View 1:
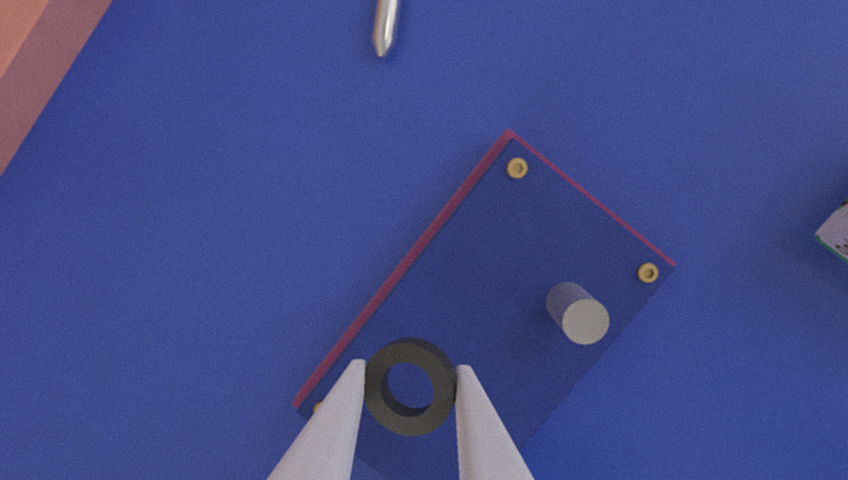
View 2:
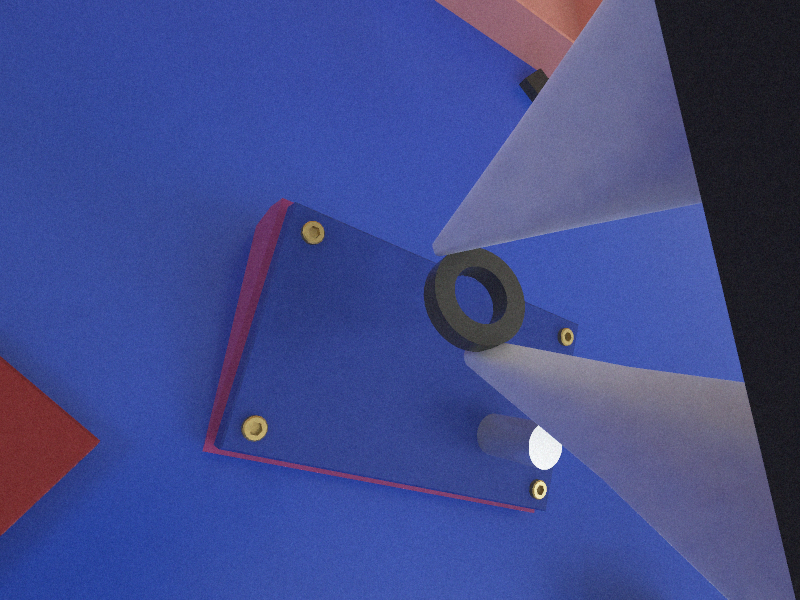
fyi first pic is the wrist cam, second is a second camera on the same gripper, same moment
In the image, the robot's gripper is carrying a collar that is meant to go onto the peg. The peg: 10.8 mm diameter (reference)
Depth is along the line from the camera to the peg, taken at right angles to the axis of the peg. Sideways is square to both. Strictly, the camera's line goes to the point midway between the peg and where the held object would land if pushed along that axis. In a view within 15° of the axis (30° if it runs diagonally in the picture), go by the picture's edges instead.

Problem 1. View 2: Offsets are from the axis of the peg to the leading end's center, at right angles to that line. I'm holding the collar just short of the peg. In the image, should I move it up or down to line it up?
down
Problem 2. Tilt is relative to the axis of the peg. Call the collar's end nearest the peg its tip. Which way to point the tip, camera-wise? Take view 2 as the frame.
Toward the camera.
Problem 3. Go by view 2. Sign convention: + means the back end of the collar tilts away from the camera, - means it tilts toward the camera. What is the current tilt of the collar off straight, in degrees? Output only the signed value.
-6
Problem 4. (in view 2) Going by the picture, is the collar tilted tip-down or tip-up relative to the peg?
tip-down
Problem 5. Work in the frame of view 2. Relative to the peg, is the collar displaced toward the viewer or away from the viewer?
Toward the viewer
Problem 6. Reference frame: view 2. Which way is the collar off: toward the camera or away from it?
Toward the camera, 29.4 mm.
